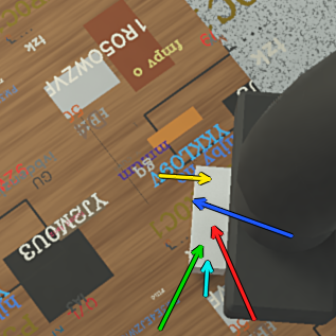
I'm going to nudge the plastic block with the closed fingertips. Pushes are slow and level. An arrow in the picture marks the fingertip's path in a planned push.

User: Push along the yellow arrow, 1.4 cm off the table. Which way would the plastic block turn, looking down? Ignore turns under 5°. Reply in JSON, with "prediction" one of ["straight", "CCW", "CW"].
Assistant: {"prediction": "CW"}
